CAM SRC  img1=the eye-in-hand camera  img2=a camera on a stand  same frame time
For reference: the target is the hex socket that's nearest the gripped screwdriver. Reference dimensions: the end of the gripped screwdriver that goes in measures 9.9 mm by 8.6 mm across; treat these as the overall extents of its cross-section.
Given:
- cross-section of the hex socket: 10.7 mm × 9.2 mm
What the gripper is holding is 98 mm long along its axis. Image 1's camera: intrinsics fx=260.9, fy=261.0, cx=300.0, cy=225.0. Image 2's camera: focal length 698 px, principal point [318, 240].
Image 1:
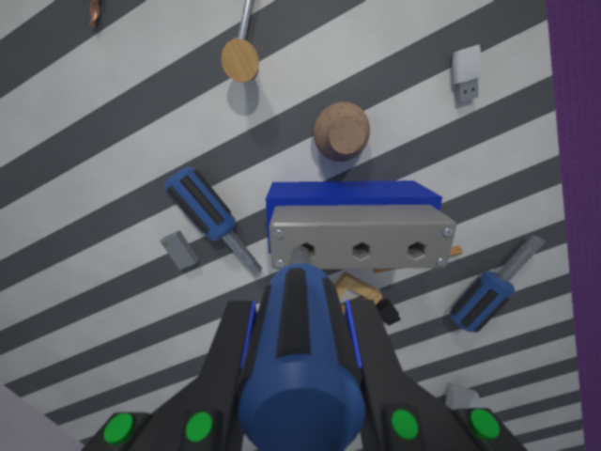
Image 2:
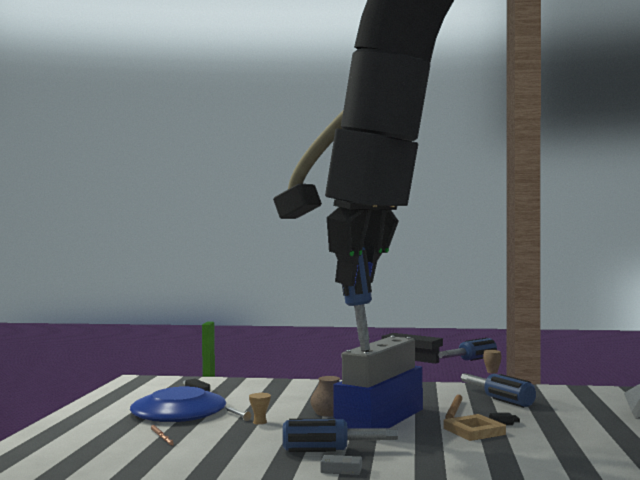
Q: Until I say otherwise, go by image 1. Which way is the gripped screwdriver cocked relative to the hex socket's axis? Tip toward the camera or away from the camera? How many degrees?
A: away, 9 degrees
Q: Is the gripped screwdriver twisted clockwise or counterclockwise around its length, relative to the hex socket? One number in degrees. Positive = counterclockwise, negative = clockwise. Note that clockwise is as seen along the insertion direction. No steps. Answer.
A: 0
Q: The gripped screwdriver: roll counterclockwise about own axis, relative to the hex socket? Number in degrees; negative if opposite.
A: 0
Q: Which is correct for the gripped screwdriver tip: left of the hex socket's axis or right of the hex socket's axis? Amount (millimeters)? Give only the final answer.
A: left, 3 mm
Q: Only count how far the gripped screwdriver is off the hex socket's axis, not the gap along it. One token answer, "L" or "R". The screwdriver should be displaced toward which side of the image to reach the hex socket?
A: R
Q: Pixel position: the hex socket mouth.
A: [306, 252]
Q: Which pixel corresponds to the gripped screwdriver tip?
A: [300, 253]
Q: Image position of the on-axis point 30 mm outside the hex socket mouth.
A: [307, 284]
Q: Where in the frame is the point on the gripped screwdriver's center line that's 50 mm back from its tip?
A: [300, 299]
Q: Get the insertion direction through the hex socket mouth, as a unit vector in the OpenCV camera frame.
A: [0.00, -0.39, 0.92]
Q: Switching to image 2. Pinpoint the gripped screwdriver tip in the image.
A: [365, 350]
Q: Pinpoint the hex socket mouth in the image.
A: [367, 350]
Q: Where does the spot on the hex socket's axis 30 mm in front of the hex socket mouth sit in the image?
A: [366, 319]
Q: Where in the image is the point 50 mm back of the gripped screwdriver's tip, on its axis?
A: [358, 297]
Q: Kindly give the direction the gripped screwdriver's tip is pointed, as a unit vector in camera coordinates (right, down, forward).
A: [0.14, 0.99, -0.05]
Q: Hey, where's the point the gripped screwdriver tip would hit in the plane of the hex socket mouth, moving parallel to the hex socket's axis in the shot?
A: [365, 351]
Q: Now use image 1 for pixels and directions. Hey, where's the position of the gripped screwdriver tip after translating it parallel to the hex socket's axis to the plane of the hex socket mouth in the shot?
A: [300, 252]
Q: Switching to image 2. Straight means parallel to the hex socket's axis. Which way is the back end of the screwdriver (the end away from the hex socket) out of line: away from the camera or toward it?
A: Away from the camera
